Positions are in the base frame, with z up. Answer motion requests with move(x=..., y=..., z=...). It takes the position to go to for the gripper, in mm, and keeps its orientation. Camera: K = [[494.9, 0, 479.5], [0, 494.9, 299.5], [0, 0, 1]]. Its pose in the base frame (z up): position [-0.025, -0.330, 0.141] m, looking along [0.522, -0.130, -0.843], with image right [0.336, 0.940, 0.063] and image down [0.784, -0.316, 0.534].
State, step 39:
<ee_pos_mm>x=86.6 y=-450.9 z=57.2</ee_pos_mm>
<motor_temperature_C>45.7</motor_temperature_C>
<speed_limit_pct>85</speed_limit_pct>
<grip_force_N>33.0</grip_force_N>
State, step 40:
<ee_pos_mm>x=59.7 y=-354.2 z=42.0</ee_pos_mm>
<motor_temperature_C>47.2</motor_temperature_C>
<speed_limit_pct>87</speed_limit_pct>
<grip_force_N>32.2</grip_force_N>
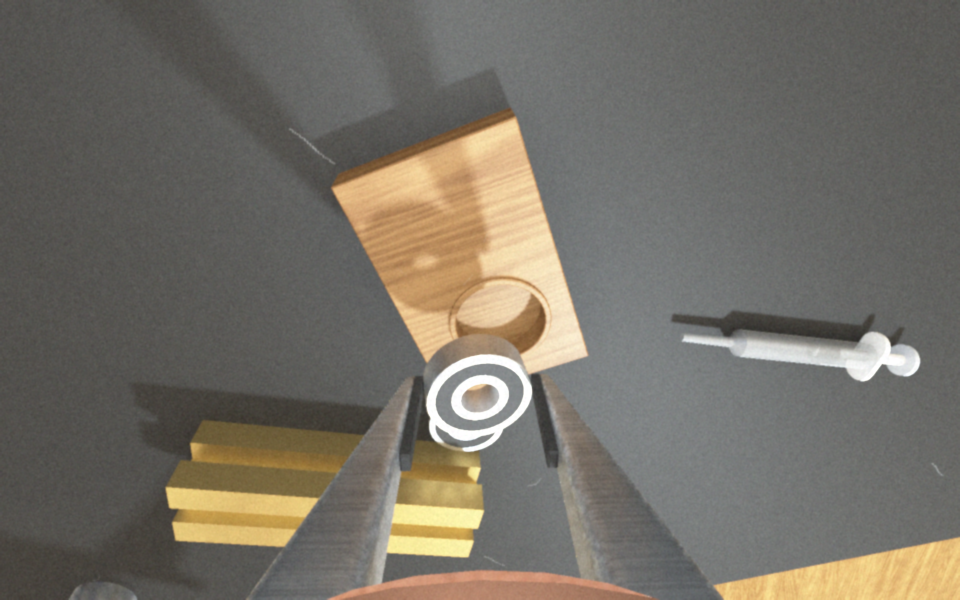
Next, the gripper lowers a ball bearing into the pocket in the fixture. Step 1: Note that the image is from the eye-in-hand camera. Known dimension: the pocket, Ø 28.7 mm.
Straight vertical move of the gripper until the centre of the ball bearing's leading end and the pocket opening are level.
move(x=59.7, y=-354.2, z=18.5)
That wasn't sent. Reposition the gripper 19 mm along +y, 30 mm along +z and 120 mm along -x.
move(x=-60.3, y=-335.2, z=72.0)
